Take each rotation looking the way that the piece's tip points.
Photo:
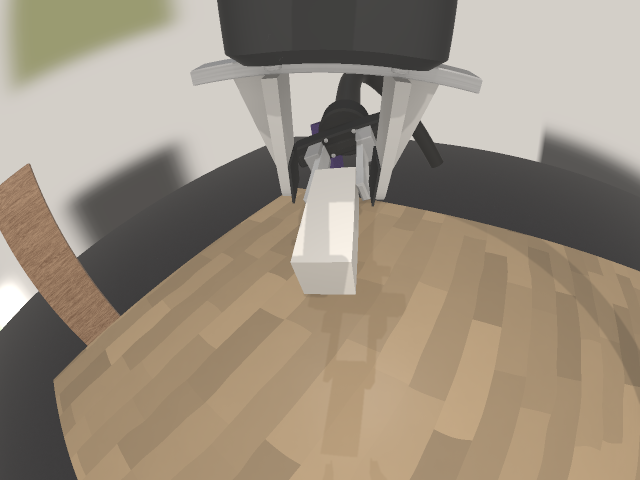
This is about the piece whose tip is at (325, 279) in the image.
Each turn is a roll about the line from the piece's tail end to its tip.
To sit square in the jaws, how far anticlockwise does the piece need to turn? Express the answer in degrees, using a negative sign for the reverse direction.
-15
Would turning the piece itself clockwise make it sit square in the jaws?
yes
